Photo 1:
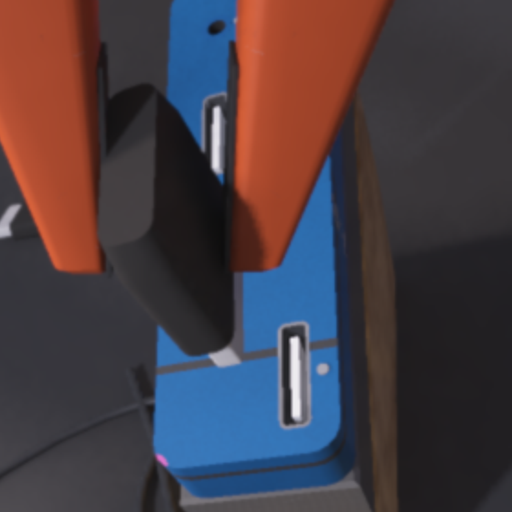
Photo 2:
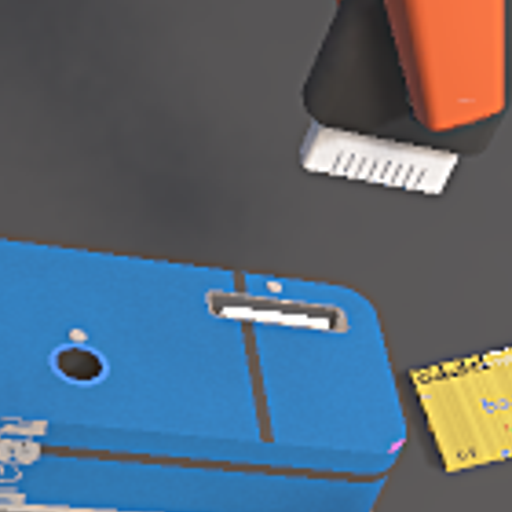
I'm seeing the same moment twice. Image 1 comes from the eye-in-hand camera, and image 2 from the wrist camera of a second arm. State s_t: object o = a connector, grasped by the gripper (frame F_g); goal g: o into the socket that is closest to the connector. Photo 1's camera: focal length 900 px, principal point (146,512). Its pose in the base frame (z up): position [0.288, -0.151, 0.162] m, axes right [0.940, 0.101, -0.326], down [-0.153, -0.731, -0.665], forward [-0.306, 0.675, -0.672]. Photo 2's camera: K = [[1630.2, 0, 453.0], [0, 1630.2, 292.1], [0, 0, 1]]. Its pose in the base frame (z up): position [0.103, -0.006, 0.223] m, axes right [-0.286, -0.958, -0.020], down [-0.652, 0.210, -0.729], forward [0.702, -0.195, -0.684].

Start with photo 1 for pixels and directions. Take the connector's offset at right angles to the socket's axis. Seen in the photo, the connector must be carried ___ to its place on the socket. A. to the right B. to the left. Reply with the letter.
A
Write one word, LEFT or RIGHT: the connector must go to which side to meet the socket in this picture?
RIGHT
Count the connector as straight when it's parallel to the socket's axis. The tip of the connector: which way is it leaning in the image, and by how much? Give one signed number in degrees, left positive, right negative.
-4°
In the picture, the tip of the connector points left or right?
right
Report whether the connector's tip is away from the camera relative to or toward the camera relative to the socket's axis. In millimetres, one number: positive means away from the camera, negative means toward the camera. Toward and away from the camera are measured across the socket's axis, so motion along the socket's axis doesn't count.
-2.2
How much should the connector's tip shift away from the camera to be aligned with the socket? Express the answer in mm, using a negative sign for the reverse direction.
2.2
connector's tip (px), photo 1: (230,307)
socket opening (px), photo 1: (294,374)
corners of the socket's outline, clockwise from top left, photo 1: (281,327), (305,323), (308,423), (282,426)
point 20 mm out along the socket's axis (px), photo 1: (264,312)
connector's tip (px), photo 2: (370,172)
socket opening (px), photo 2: (278,311)
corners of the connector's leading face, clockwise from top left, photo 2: (298,148), (434,174), (439,195), (302,169)
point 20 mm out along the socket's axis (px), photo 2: (321,202)
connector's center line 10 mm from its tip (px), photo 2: (398,114)
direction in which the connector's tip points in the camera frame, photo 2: [-0.39, 0.68, 0.62]
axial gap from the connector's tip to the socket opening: 28.2 mm
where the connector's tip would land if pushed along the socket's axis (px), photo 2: (305,329)
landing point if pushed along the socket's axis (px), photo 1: (277,395)
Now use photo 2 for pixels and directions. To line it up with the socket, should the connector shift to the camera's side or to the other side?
the other side
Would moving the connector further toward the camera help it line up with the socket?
No
